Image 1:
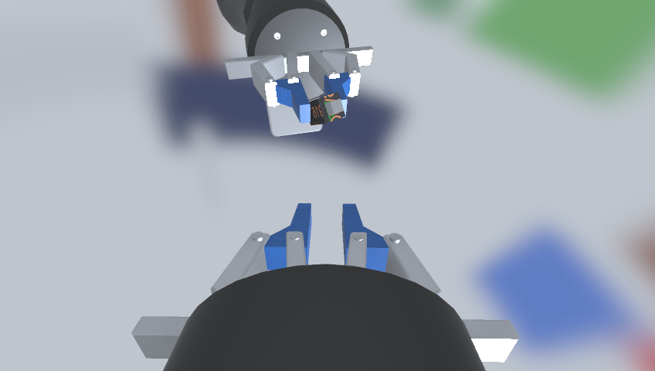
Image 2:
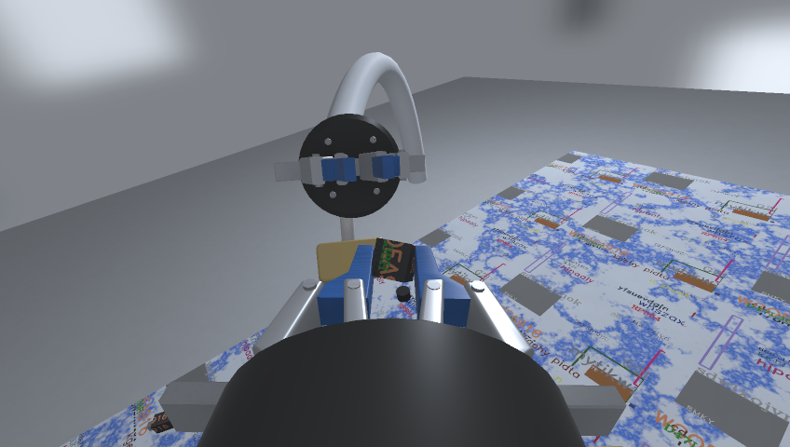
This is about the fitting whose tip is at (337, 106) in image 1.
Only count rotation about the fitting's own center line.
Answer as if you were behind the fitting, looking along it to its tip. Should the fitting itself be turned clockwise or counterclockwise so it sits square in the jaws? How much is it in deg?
11 degrees counterclockwise
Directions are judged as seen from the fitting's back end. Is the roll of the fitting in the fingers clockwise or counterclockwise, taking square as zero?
clockwise
